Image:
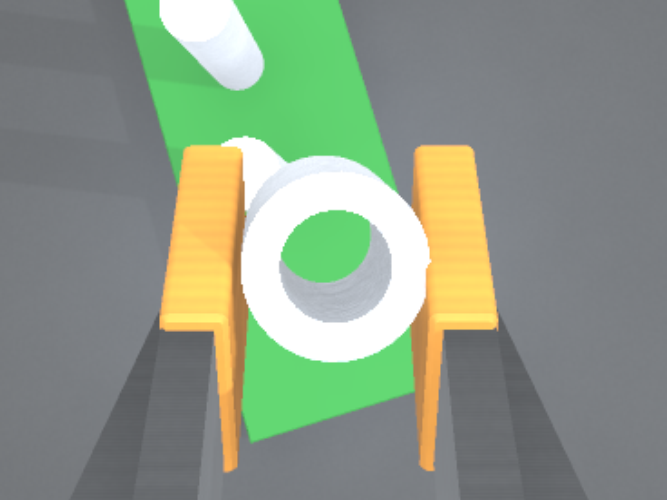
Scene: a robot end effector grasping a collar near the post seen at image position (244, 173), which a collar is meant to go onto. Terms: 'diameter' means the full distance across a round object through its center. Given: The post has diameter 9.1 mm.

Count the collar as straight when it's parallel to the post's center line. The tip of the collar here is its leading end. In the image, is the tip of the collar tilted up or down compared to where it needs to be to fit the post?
up

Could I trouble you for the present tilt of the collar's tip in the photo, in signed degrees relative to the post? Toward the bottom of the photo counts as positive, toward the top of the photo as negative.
-7°

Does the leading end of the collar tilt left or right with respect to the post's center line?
left

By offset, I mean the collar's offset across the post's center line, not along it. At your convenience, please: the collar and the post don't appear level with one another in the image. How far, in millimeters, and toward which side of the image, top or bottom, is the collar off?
Toward the bottom, 7.3 mm

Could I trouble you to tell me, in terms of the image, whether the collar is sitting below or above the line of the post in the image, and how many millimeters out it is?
Below, 7.3 mm
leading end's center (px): (323,234)
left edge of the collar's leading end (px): (243,235)
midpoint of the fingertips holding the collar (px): (328,221)
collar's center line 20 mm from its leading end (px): (334,263)
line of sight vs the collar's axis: 8 degrees
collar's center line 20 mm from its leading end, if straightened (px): (317,237)
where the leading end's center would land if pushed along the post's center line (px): (327,233)
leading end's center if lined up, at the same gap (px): (225,165)
